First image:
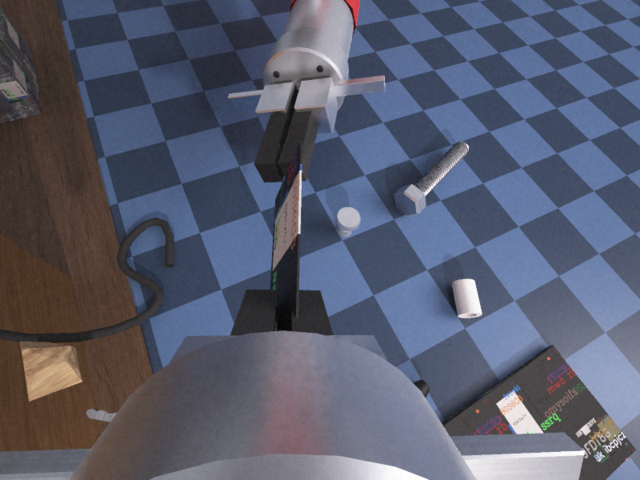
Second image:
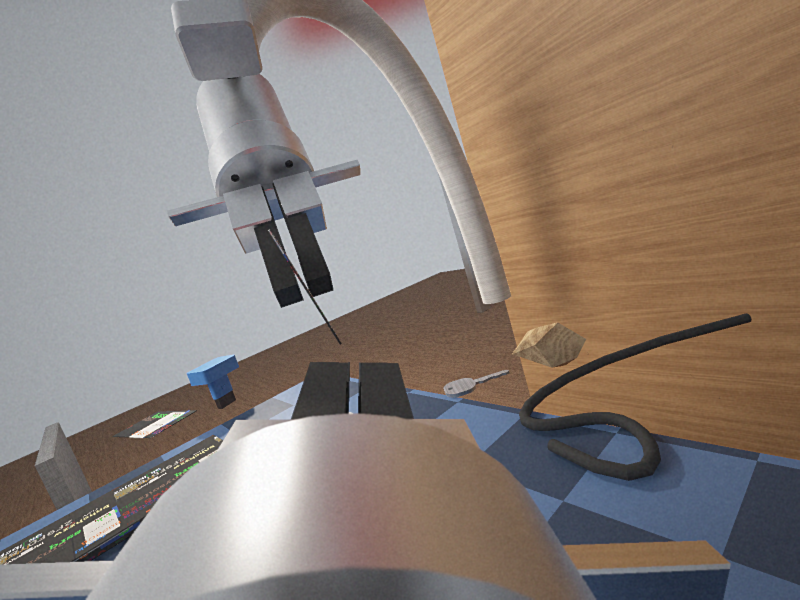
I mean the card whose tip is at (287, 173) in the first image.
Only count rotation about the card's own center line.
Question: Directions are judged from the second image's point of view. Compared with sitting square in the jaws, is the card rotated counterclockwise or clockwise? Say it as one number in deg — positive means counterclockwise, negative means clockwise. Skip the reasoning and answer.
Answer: 13
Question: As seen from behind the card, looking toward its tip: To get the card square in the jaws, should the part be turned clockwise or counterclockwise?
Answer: counterclockwise
